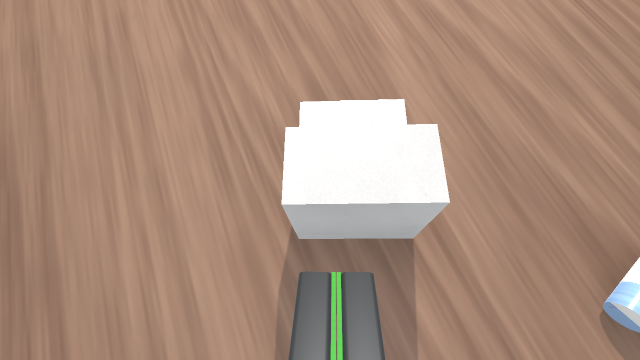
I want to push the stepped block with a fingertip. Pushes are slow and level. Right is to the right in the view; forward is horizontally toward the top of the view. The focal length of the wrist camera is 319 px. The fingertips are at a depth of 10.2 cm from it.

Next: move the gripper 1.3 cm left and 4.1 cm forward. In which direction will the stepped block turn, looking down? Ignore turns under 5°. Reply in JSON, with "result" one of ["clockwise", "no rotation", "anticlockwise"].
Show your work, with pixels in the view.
The push goes from [336, 289] to [299, 173].
In the view, it goes mostly up.
The center of mass is at [356, 175]. Projected to the push's height, it's at [360, 147].
The push's line passes left of the center of mass.
Pushing up, left of the center of mass, turns it clockwise.
Answer: {"result": "clockwise"}

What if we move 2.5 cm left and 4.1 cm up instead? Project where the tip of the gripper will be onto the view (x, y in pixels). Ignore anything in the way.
[213, 276]

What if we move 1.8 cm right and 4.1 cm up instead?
[426, 274]
